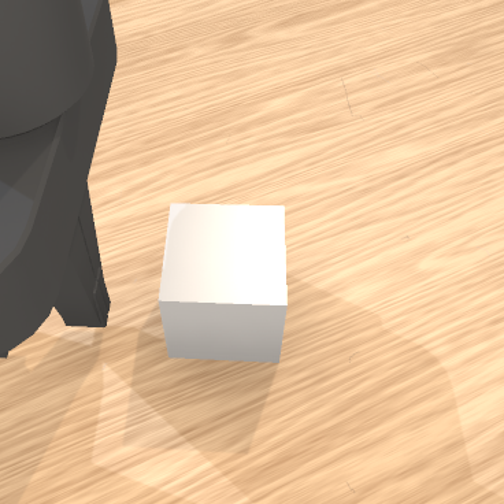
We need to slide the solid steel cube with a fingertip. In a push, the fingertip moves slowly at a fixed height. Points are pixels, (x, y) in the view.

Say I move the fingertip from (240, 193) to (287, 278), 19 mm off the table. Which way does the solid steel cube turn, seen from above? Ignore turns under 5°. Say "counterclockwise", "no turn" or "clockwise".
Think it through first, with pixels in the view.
In the view, it goes mostly down.
The center of mass is at (225, 283). Projected to the push's height, it's at (225, 288).
The push's line passes right of the center of mass.
Pushing down, right of the center of mass, turns it clockwise.
Answer: clockwise
